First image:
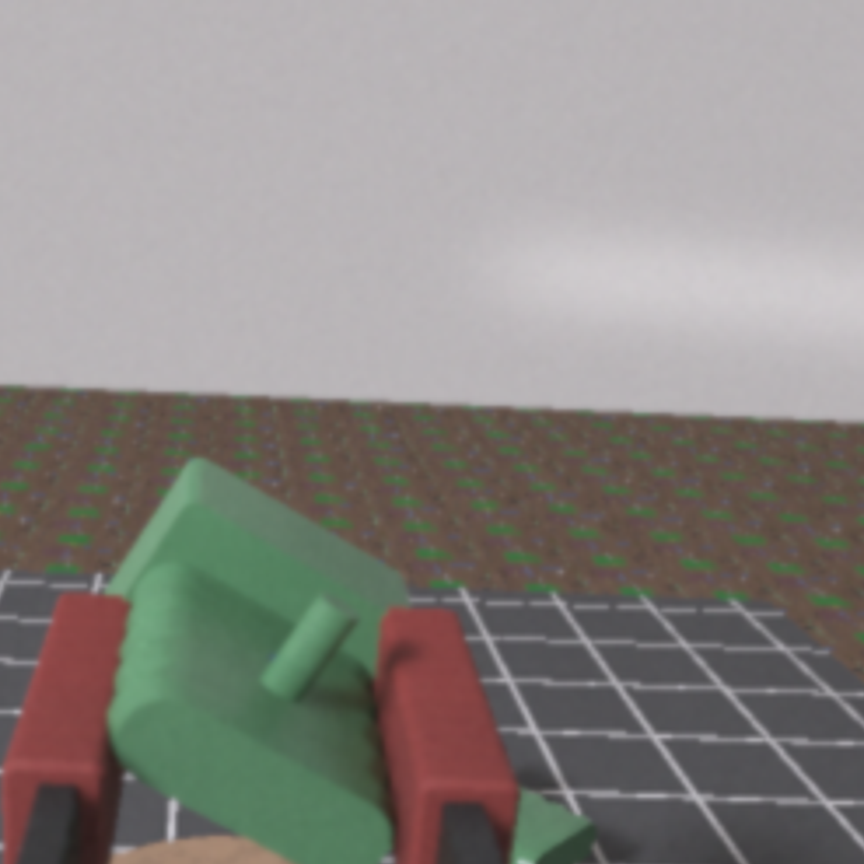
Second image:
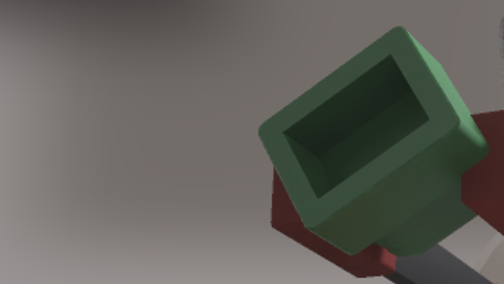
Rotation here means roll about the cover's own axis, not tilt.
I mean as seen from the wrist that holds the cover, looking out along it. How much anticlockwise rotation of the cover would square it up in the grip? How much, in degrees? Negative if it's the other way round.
29
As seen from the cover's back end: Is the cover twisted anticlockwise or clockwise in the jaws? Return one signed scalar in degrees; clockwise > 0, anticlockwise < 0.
29
